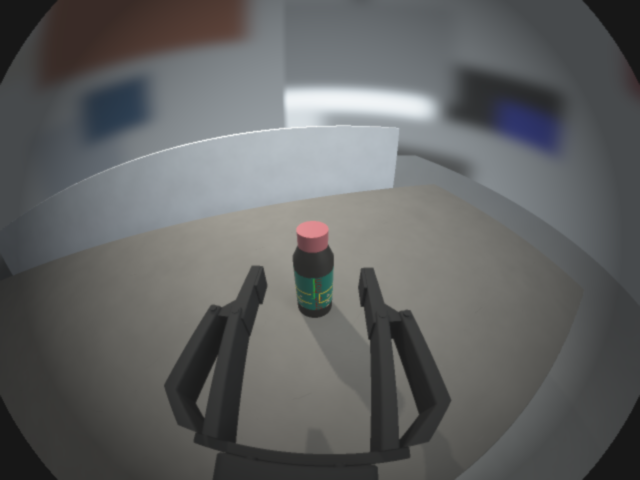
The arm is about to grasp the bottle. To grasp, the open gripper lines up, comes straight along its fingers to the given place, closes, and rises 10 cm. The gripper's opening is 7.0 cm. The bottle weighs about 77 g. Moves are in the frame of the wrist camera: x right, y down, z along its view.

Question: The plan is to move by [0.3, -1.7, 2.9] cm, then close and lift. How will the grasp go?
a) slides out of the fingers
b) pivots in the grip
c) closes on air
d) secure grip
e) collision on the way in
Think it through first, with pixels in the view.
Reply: Open fingertips: [277, 252] and [357, 252]
Their height above the table: 8.5 cm
Way in: clear.
The fingers overlap it by 0.5 cm from their tips.
They meet a corner or a slope.
That's too steep for friction to hold.
Answer: a

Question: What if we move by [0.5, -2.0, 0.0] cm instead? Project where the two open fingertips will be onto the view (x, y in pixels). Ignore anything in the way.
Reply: [271, 250] and [366, 251]

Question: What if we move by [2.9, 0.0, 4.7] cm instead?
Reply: [307, 268] and [380, 268]

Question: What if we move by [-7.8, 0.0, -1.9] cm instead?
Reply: [167, 274] and [246, 281]

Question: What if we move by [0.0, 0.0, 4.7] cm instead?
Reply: [277, 268] and [350, 269]
